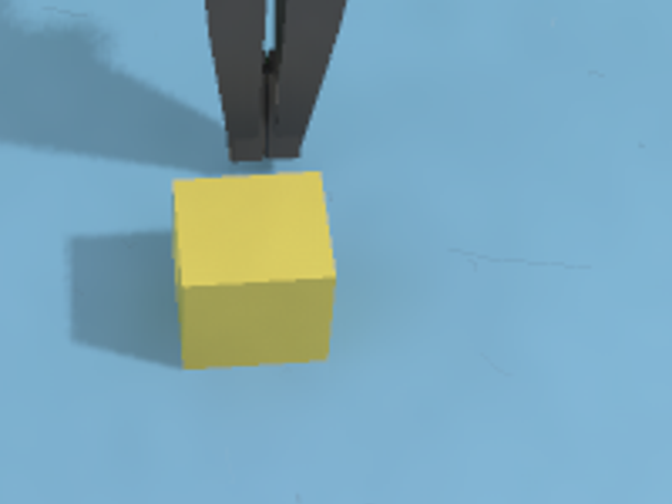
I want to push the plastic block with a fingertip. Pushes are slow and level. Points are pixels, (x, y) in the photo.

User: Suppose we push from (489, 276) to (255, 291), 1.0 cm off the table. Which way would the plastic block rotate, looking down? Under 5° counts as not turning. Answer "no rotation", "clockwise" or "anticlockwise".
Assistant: no rotation
